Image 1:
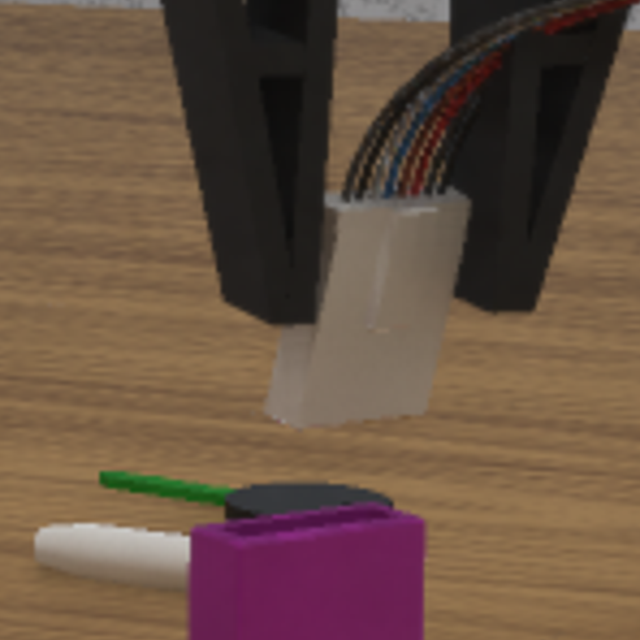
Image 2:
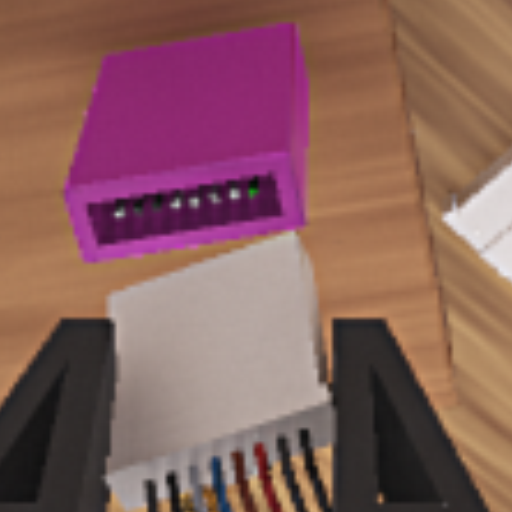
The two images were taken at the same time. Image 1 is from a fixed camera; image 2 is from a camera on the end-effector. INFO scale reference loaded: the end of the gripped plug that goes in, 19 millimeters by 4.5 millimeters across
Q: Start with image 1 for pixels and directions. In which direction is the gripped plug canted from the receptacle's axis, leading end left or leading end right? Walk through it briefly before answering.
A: Leading end at (344, 415)
20 mm back along its center line: (386, 228)
If it were straight, that would be at (349, 219)
The difference has a component of 36.9 px right
At about 10.17 px/mm, that's 36.9 / 10.17 = 3.6 mm
Its tail end leans asin(3.6 / 20) = 10° that way, so its leading end points left
=> Left

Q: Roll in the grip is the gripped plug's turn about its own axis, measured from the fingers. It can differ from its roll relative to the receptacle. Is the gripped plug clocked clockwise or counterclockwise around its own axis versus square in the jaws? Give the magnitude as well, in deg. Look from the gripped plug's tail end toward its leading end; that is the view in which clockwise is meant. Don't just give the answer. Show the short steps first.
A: Across its leading end, its midline runs from (329, 407) to (361, 423)
Square in the fingers, that would run from (335, 407) to (354, 423)
So it's rolled about 20° counterclockwise
=> Counterclockwise, 20°

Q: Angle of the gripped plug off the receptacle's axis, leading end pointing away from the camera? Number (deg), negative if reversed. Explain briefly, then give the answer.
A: If it were straight, the gripped plug would be seen about 79° from end-on
It's seen about 73° from end-on
Its tail end leans 79 - 73 = 6° toward the camera, so its leading end points away from the camera
=> +6

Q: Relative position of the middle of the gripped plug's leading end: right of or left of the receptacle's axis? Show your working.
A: Leading end at (344, 415), receptacle at (308, 521)
Gap along the axis ≈ 11.0 mm
Pushed straight in, it lands at (342, 522)
Its miss has a component of 34.4 px right
Scale that way ≈ 10.01 px/mm
Offset = 34.4 / 10.01 = 3.4 mm
=> Right

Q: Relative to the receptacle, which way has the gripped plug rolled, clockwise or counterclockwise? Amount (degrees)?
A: Counterclockwise, 9°

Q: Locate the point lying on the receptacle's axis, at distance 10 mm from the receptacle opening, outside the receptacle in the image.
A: (310, 425)

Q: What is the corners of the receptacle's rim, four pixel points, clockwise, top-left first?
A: (215, 527), (370, 506), (400, 516), (244, 537)

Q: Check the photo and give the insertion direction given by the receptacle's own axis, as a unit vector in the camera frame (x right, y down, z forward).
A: [0.01, 0.99, 0.16]

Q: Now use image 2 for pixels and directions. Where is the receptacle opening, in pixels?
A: (184, 210)

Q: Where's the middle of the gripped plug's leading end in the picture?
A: (210, 276)

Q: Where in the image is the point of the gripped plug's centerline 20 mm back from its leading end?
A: (223, 429)

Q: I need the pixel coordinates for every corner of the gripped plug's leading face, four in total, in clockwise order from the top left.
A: (108, 292), (295, 227), (311, 261), (128, 323)

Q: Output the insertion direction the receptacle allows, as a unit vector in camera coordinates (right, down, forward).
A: [0.01, -0.48, 0.87]

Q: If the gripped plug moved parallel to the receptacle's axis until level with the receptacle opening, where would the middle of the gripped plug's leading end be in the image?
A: (216, 220)

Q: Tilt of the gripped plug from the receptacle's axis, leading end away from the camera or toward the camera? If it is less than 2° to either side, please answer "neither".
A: Toward

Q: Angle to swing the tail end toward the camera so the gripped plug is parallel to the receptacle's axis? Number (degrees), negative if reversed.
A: +9
